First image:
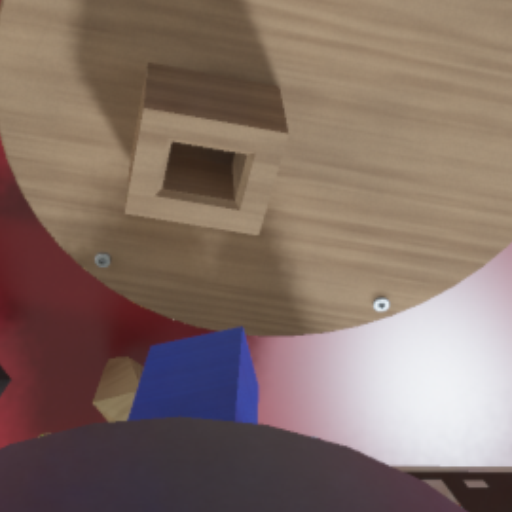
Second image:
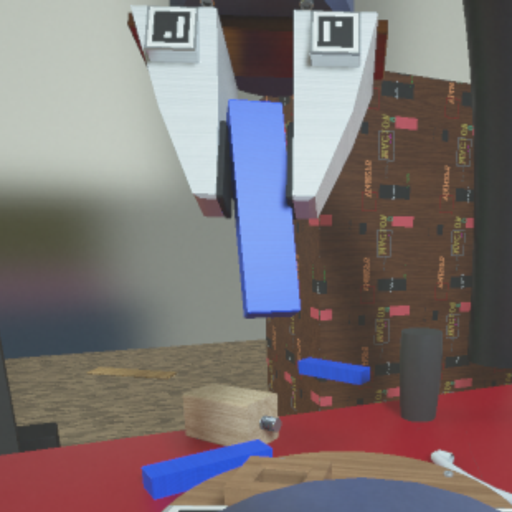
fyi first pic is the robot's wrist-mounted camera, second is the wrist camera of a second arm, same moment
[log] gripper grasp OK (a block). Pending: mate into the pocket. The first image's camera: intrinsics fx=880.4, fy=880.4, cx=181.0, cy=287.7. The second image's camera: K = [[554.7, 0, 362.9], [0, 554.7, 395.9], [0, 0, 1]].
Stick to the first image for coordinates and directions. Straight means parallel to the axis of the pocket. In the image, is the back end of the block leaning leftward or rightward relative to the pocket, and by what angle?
Leftward, 5°
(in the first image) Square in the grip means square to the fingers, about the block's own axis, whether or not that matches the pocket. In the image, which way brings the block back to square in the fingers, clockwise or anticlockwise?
clockwise
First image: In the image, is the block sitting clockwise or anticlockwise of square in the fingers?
anticlockwise
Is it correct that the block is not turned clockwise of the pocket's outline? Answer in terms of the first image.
Yes
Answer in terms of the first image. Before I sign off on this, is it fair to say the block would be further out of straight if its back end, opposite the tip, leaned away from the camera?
No
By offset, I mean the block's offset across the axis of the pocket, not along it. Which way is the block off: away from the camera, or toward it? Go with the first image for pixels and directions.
away
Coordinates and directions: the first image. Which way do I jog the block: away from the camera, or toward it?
toward
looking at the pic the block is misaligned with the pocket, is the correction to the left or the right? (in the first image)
to the right
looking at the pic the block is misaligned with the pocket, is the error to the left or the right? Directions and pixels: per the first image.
to the left
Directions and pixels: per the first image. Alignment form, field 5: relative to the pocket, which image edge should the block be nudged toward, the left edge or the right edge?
Right edge
